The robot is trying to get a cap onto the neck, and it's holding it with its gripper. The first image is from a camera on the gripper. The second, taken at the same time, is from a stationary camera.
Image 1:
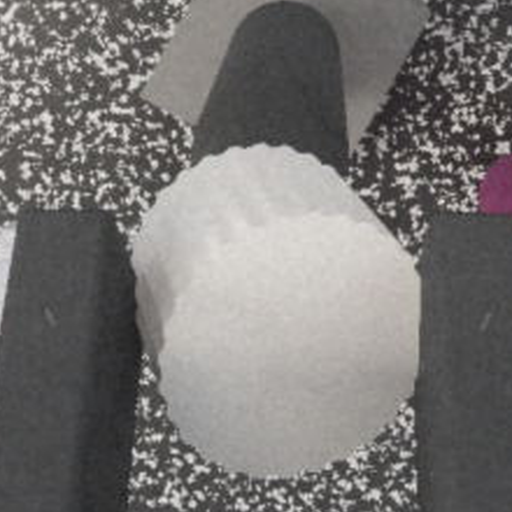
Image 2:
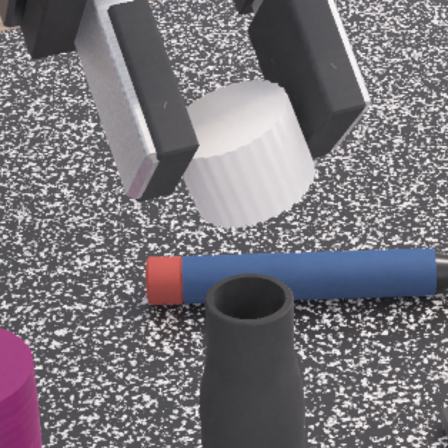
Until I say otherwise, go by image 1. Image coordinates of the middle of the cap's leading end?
(250, 261)
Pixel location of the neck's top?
(260, 217)
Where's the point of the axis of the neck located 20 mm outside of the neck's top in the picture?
(251, 281)
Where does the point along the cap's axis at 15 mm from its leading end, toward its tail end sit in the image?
(295, 340)
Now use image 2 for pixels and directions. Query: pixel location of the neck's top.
(249, 297)
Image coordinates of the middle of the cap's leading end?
(256, 187)
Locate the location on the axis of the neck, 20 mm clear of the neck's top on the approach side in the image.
(246, 214)
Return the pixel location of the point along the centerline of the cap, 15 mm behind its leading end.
(228, 123)
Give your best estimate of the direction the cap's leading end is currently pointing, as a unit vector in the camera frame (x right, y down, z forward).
[0.34, 0.70, 0.63]
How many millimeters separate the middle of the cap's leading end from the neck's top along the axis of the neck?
29 mm
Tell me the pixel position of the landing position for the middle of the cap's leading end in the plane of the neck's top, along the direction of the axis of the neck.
(259, 312)
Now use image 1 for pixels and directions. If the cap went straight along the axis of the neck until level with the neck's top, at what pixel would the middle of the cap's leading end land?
(264, 171)
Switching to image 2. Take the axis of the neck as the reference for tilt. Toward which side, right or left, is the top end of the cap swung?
left
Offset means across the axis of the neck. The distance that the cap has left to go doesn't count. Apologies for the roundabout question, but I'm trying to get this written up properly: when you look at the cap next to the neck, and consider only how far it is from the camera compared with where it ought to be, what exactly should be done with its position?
Move it farther from the camera
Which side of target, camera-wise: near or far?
Near.
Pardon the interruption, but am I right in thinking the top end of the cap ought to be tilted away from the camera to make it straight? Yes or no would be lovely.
Yes
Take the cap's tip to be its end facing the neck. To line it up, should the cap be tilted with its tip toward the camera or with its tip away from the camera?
Tilt it 2.8° with its tip toward the camera.
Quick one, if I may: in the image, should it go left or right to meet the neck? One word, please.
left
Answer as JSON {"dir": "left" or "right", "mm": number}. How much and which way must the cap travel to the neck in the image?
{"dir": "left", "mm": 2}
